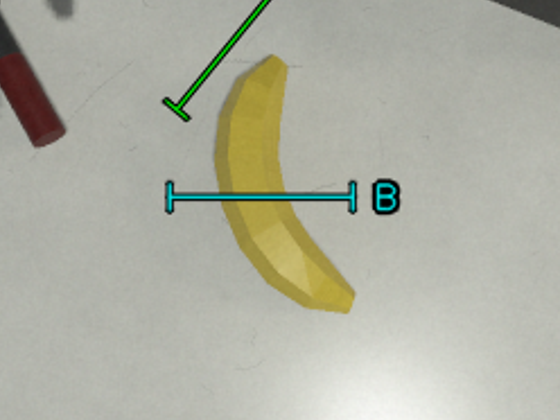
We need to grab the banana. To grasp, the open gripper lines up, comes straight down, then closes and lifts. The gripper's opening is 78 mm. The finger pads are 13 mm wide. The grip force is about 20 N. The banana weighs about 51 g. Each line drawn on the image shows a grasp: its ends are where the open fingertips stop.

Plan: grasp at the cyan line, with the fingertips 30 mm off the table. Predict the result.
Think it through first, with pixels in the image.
Open fingertips: (169, 196) and (352, 196)
Way in: clear.
Between the pads: nothing. They close 5 mm short of it.
Answer: The fingers miss it, and close on air.
